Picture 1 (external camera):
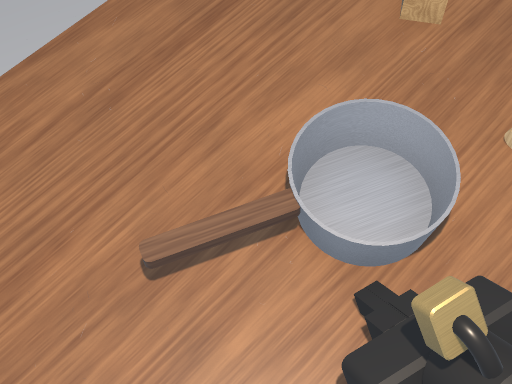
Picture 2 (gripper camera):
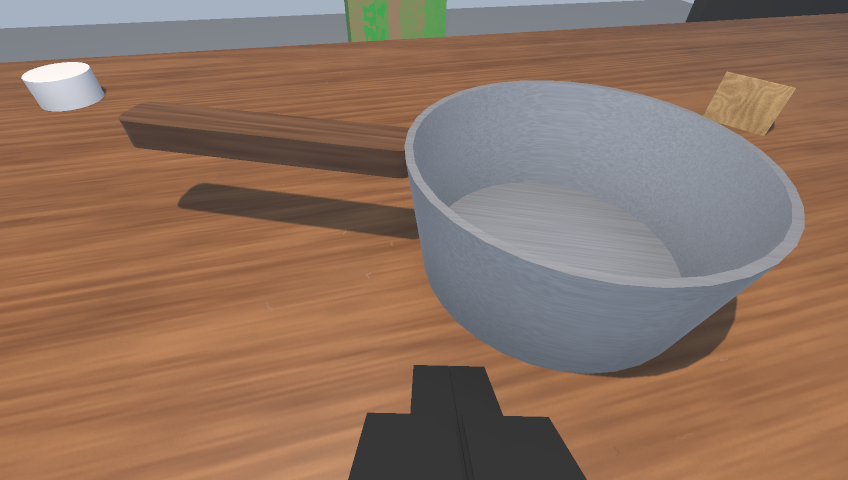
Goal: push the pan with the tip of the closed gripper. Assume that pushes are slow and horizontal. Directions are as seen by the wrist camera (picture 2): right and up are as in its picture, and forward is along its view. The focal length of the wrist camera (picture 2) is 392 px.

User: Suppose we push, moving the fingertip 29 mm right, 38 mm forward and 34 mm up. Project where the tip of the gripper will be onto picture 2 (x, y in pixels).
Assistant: (507, 284)

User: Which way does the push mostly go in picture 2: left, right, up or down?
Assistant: up

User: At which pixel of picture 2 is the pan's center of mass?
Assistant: (542, 219)

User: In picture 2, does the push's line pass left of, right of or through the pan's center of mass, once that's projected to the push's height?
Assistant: Through it

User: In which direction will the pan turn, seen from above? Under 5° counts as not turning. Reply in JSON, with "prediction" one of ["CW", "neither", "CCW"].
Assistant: {"prediction": "neither"}

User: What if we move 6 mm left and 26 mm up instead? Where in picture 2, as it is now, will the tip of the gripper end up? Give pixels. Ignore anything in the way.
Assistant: (431, 320)
